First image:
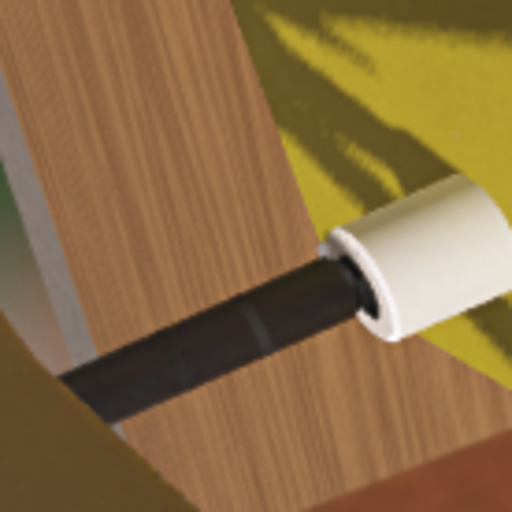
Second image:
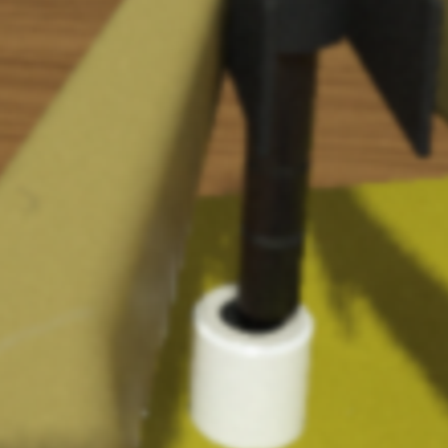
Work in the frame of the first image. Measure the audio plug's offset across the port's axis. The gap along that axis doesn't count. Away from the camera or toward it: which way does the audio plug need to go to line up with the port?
away

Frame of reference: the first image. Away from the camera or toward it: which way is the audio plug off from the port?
toward

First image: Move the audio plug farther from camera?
Yes

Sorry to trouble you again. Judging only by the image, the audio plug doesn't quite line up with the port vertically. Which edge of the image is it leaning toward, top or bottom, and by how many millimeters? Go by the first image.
Top, 0.8 mm

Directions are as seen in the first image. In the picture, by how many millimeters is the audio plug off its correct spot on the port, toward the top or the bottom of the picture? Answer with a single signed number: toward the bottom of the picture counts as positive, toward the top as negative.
-0.8 mm

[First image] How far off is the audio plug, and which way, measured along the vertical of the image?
0.8 mm toward the top
